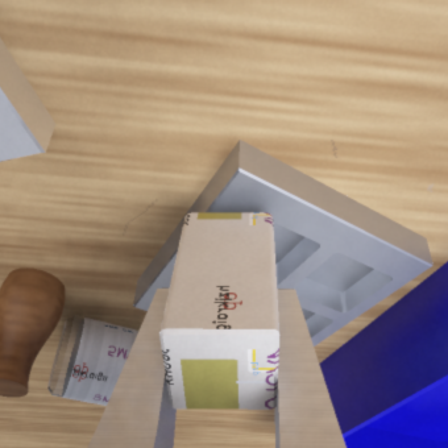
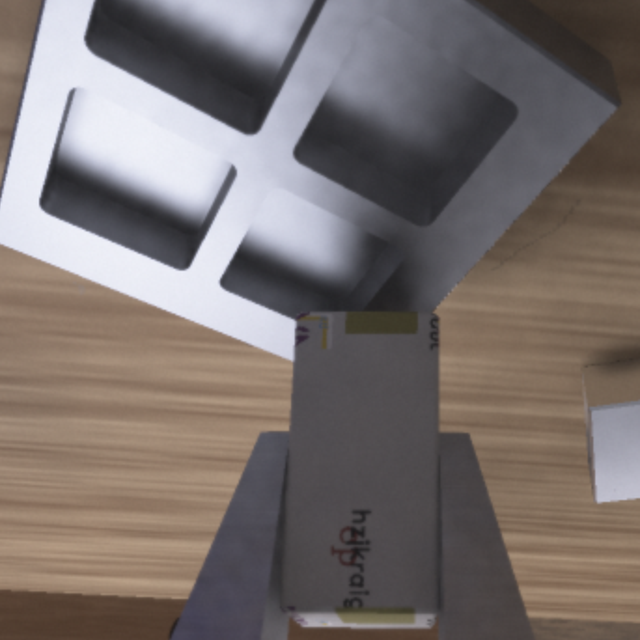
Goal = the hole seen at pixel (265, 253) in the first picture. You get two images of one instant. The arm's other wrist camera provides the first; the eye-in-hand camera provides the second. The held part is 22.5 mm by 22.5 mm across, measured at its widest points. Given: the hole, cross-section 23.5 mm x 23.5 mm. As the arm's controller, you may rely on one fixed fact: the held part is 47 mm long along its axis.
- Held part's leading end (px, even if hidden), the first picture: (230, 249)
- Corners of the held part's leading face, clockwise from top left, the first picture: (188, 214), (270, 214), (268, 281), (194, 281)
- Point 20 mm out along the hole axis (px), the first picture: (266, 309)
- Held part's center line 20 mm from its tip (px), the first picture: (227, 294)
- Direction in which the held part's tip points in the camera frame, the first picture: [0.01, -0.63, 0.77]
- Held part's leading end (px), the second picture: (370, 342)
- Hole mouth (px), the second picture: (309, 269)
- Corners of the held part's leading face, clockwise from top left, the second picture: (300, 311), (434, 312), (431, 368), (315, 367)
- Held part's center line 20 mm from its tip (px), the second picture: (367, 454)
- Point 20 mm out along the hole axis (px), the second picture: (299, 361)
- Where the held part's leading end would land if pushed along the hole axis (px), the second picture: (371, 312)
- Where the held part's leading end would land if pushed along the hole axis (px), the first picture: (231, 230)
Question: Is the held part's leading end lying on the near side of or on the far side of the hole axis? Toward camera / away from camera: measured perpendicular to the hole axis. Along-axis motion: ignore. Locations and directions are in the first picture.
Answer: Near side
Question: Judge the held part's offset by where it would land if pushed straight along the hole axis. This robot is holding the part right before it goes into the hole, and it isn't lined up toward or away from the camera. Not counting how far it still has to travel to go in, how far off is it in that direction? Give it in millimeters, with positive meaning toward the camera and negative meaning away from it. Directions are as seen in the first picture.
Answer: +9.3 mm
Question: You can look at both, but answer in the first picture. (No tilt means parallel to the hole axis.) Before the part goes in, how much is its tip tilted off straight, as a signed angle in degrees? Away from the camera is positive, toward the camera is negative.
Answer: +17.0°
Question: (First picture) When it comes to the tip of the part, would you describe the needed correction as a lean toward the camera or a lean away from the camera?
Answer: Toward
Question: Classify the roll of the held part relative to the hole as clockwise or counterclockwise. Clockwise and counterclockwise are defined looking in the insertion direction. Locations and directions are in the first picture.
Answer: Counterclockwise
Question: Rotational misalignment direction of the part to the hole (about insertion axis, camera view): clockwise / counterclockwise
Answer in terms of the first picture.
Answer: counterclockwise
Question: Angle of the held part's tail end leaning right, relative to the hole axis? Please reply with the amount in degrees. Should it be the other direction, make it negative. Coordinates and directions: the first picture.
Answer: -0.1
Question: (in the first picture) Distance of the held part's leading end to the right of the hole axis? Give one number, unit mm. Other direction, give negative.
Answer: -10.0
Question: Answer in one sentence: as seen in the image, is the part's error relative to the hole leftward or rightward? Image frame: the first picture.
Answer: Its error is leftward.
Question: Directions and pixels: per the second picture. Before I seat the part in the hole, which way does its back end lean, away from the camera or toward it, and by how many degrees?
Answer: Away from the camera, by 16.9 degrees.
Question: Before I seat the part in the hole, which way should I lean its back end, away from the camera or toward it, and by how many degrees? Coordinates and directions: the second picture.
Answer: Toward the camera, by 16.9 degrees.
